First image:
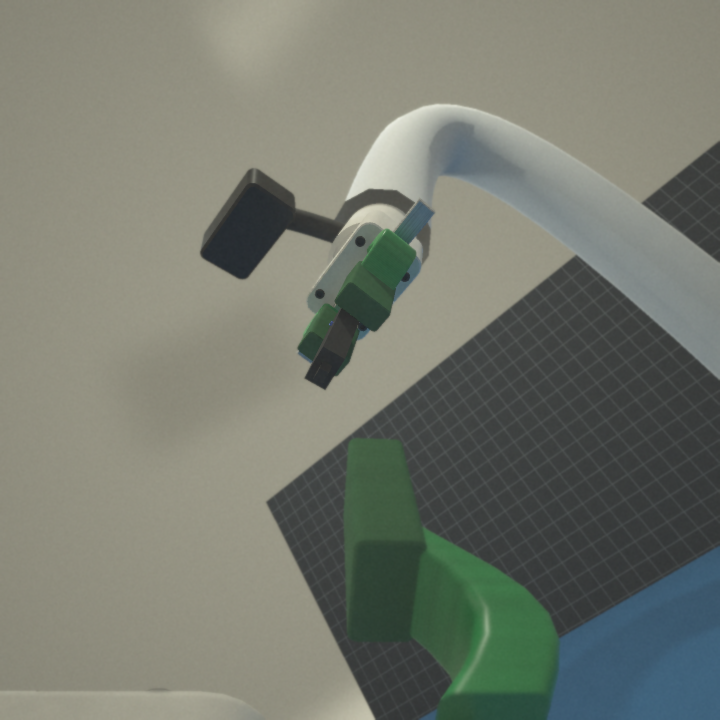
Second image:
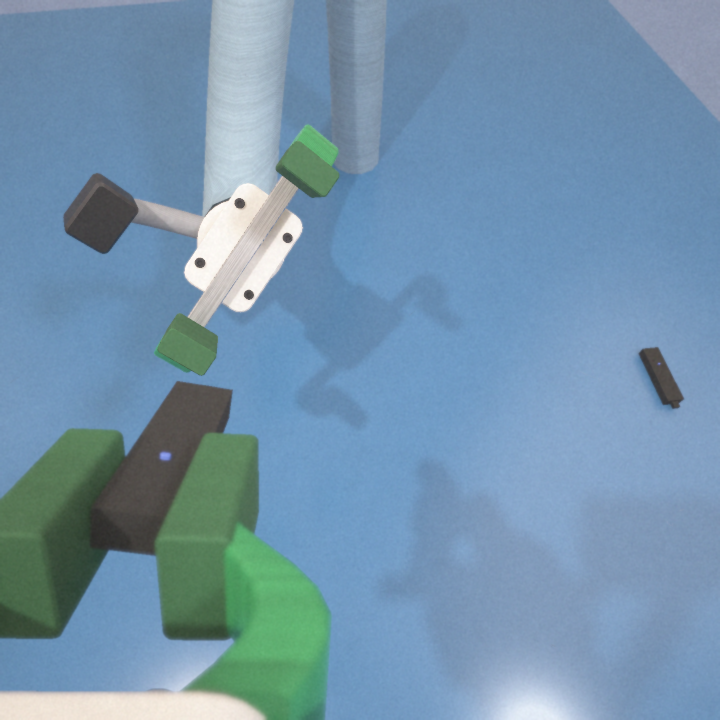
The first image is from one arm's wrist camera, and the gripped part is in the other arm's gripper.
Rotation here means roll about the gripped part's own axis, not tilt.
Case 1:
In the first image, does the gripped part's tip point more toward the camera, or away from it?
Toward
